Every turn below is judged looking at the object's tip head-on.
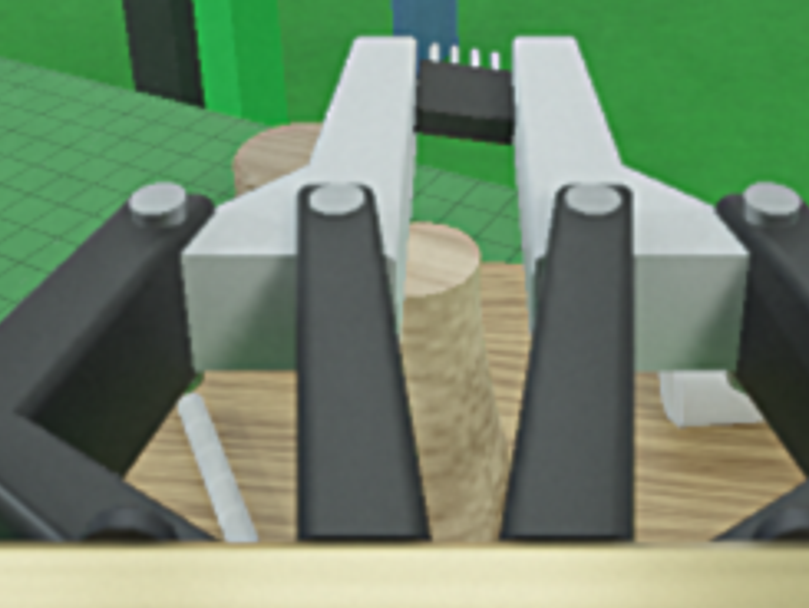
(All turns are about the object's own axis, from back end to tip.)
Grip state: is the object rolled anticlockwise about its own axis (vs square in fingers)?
yes
